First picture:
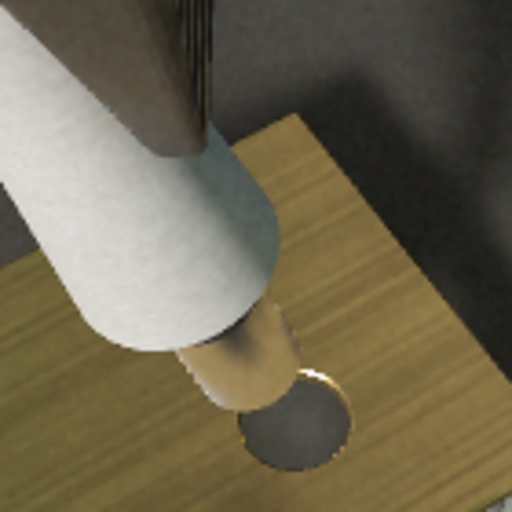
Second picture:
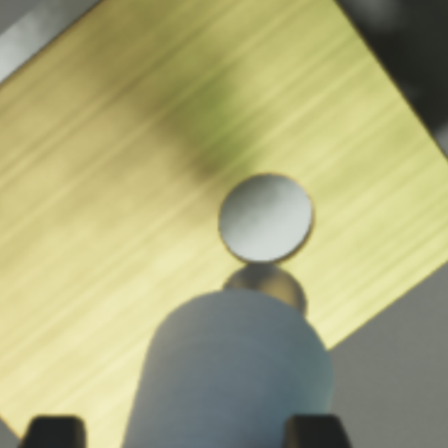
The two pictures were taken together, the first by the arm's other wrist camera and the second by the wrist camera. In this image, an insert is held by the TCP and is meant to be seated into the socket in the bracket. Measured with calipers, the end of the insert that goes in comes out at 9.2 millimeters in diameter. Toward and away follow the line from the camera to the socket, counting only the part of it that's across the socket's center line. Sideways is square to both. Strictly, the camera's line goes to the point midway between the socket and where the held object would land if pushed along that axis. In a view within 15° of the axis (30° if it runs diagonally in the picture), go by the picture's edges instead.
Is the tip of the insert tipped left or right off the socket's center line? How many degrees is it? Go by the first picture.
right, 17 degrees
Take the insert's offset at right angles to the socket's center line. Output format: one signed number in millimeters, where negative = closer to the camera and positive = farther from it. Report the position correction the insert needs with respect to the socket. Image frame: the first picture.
3
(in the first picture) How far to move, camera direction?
3 mm away from the camera.
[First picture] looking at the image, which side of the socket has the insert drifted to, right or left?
left
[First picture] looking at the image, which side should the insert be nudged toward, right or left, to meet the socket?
right
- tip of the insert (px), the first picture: [251, 365]
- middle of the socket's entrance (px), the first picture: [295, 419]
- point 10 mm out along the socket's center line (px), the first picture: [294, 368]
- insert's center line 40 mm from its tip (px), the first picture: [69, 101]
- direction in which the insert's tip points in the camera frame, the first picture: [0.17, 0.44, 0.88]
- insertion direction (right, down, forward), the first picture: [-0.13, 0.45, 0.88]
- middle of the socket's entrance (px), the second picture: [266, 220]
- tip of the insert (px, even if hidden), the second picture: [262, 305]
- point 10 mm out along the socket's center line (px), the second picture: [284, 251]
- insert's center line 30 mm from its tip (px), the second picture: [219, 432]
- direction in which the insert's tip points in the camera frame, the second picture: [0.16, -0.46, 0.87]
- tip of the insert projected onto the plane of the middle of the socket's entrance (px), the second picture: [235, 251]
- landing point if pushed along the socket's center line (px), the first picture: [256, 450]
